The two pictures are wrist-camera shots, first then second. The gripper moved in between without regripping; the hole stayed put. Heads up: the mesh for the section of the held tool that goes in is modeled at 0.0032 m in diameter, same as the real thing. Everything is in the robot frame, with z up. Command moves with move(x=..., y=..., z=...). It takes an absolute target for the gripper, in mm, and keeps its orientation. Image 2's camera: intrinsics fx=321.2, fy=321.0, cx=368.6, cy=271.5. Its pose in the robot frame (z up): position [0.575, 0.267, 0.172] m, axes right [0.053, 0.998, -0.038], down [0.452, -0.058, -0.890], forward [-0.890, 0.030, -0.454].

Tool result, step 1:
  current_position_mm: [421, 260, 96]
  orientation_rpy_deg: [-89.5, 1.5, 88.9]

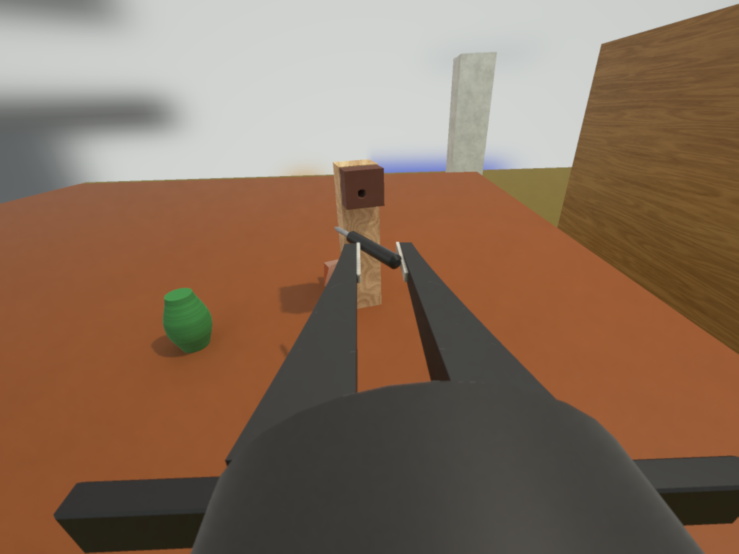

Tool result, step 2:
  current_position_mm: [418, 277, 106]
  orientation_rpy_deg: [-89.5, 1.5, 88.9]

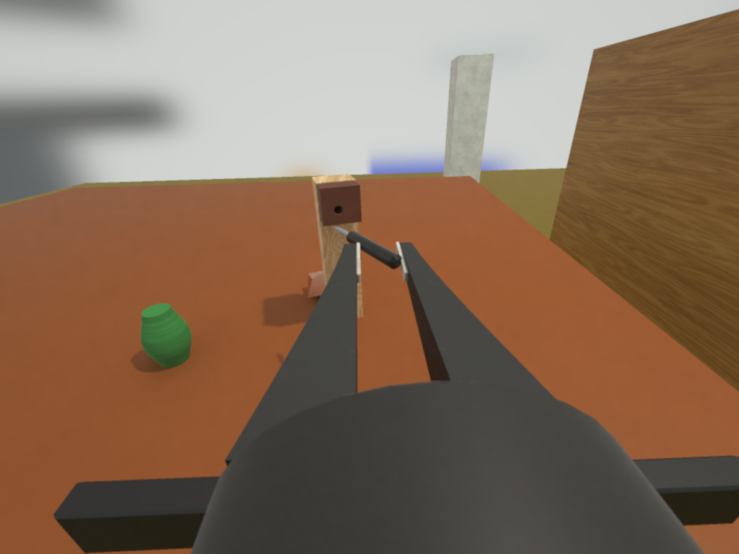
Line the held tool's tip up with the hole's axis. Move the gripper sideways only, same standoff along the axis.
move(x=416, y=285, z=106)
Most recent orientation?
[-89.5, 1.5, 88.9]
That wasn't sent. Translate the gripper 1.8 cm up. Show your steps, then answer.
Now at [418, 277, 106]
Move by [0, 0, 18]
x: 418 + 0 = 418
y: 277 + 0 = 277
z: 106 + 18 = 124
Answer: move(x=418, y=277, z=124)
